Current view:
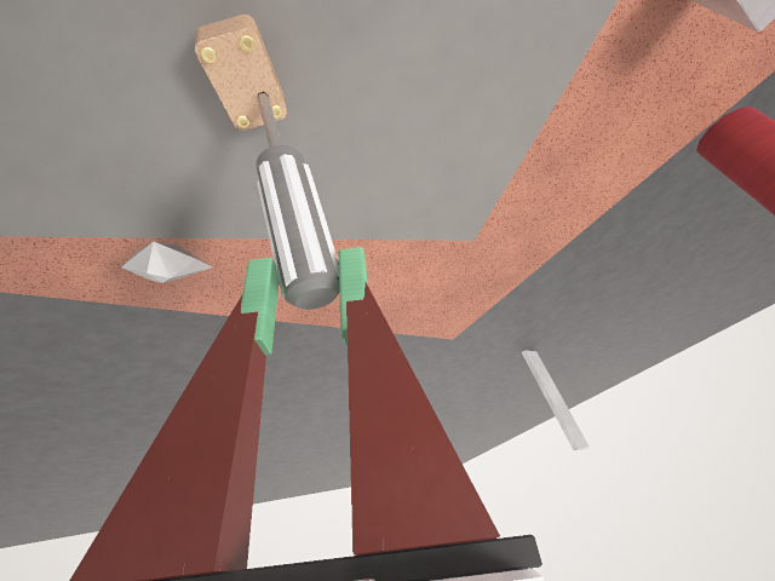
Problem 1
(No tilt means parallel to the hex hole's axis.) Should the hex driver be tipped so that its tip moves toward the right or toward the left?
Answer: Its tip should move toward the right.
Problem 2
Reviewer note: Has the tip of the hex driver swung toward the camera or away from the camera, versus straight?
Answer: The tip has swung 8° toward the camera.
